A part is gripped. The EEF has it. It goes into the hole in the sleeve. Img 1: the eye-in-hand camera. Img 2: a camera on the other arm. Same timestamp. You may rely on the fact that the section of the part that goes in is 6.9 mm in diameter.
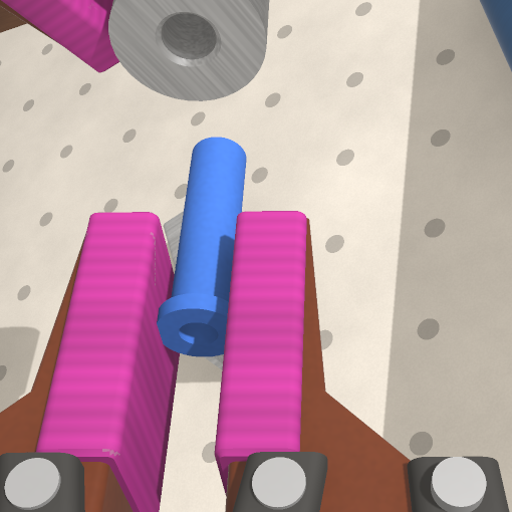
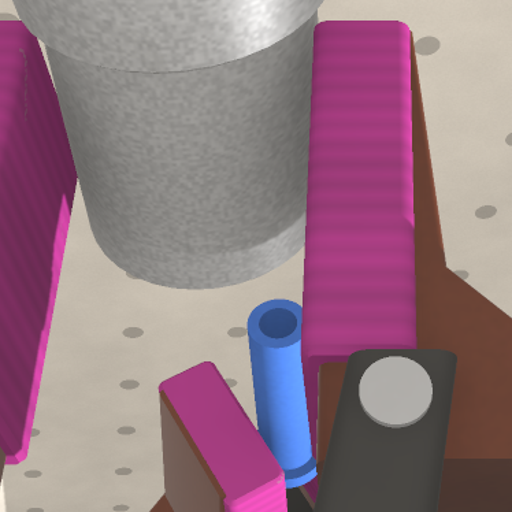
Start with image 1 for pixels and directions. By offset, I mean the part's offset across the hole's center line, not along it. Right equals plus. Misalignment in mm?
6.0 mm
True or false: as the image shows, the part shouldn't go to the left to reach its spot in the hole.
False
